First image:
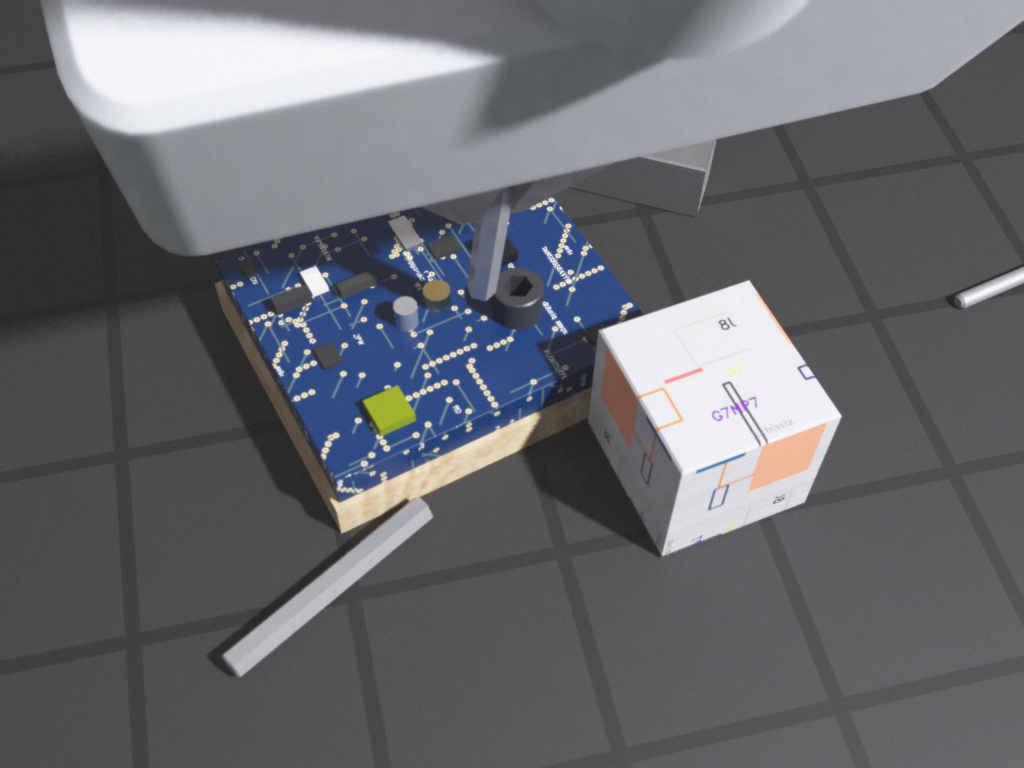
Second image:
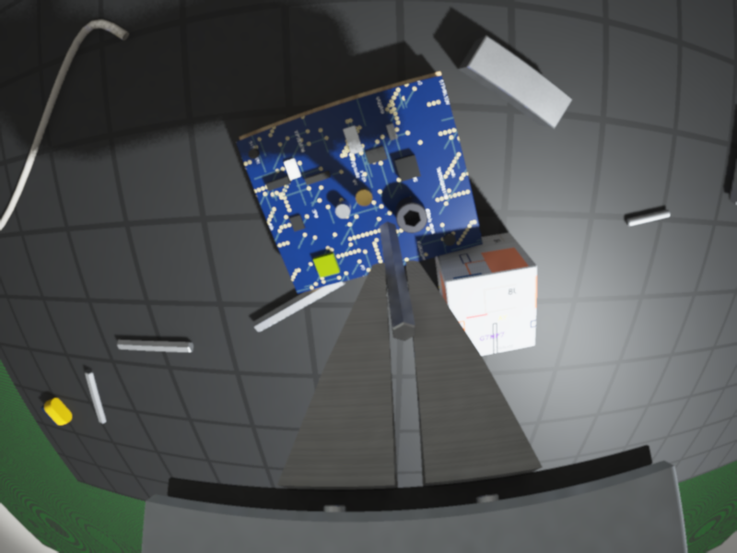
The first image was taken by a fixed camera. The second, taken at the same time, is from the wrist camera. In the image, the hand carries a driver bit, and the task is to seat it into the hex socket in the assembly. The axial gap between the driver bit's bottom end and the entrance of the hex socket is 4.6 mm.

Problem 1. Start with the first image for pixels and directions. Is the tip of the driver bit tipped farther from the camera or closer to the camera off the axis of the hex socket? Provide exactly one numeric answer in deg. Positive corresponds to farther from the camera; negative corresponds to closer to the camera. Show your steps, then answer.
Tip at [481, 289]
30 mm back along its center line: [492, 219]
If it were straight, that would be at [480, 205]
The difference has a component of 13.5 px closer to the camera
At about 3.34 px/mm, that's 13.5 / 3.34 = 4.0 mm
Its rear end leans asin(4.0 / 30) = 8° that way, so its tip points farther from the camera
Answer: 8
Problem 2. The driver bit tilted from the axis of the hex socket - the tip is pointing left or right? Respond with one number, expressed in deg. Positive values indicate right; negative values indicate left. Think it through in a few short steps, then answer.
Tip at [481, 289]
30 mm back along its center line: [492, 219]
If it were straight, that would be at [480, 205]
The difference has a component of 12.3 px right
At about 4.48 px/mm, that's 12.3 / 4.48 = 2.7 mm
Its rear end leans asin(2.7 / 30) = 5° that way, so its tip points left
Answer: -5
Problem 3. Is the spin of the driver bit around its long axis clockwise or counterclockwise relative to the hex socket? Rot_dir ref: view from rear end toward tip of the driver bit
clockwise
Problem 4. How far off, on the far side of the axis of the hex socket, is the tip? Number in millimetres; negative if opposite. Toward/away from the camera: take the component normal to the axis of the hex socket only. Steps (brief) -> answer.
The first image: tip at [481, 289], hex socket at [518, 285]
The second image: tip at [387, 228], hex socket at [412, 218]
Let g be the gap along the axis, d the offset away from the first image's camera, and s the offset to the right in the first image
s ≈ -9.1 mm
In the first image it looks -1.1 mm out along the axis: 0.63 g + 0.78 d + 0.02 s = -1.1
In the second image it looks 1.7 mm out along the axis: 0.32 g - 0.84 d + 0.43 s = 1.7
Solving: g = 4.6 mm, d = -4.9 mm
Answer: -4.9
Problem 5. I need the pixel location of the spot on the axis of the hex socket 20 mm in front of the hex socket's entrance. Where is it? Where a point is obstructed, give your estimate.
[519, 232]
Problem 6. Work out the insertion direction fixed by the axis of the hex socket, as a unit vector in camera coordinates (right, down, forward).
[-0.01, 0.57, 0.82]
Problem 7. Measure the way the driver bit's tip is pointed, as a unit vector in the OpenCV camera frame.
[-0.10, 0.45, 0.89]
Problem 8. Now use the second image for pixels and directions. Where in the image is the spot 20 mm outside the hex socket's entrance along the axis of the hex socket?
[416, 235]
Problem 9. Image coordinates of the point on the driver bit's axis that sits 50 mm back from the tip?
[400, 310]
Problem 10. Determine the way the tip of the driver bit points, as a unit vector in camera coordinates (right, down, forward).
[-0.03, -0.56, 0.83]
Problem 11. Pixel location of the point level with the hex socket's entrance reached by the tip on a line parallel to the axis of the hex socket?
[387, 225]
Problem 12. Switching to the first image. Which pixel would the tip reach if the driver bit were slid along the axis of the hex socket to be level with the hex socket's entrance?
[481, 301]
